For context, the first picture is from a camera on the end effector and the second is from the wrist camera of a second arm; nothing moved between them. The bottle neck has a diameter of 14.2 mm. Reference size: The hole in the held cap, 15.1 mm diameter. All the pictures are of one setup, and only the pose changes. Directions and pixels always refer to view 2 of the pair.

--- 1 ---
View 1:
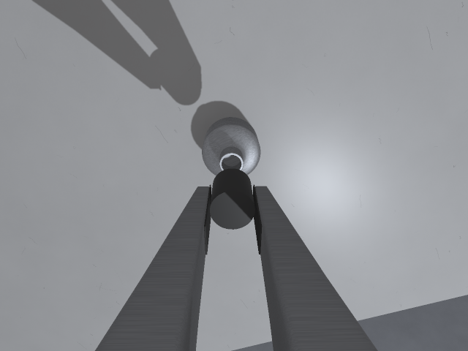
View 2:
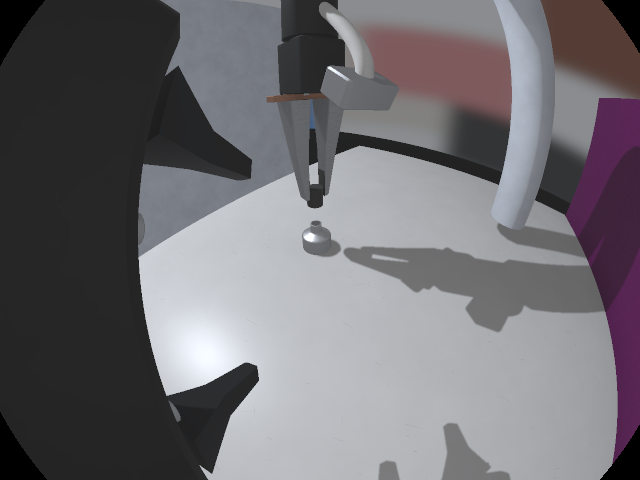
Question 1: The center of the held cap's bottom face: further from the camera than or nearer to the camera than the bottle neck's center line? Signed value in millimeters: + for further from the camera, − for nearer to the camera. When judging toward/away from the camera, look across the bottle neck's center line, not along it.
0.0
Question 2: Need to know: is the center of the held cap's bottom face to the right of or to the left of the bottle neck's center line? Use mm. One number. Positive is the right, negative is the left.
0.0
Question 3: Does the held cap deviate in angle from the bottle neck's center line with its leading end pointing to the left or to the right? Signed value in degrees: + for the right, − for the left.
0
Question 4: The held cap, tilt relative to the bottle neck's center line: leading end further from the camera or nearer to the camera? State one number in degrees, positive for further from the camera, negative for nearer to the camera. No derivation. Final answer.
0
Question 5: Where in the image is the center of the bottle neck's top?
[315, 223]
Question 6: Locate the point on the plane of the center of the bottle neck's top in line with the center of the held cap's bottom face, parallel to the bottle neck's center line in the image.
[315, 223]

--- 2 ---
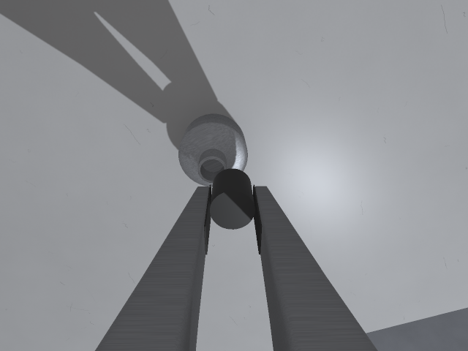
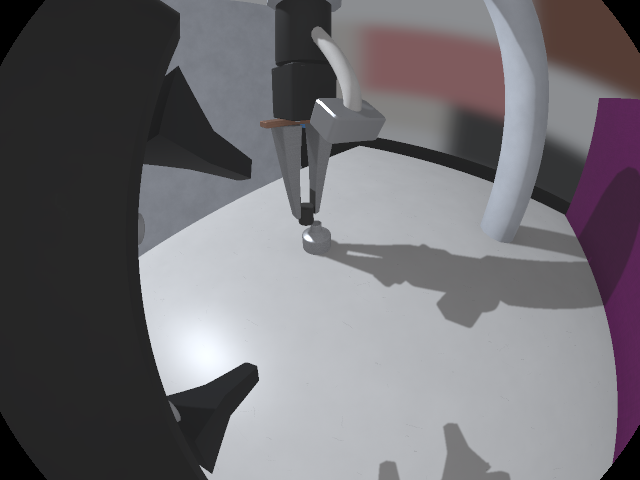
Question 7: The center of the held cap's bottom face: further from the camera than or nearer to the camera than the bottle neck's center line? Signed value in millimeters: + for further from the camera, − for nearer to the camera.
2.2
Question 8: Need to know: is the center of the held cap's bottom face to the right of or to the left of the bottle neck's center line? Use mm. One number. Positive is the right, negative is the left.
-12.1
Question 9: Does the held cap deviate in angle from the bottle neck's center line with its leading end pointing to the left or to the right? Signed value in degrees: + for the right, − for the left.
-2
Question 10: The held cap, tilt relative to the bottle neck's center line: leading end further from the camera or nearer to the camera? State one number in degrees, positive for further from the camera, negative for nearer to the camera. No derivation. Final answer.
0
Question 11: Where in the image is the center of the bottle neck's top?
[315, 223]
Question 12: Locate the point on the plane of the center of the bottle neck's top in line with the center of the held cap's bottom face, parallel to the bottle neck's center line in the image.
[306, 222]
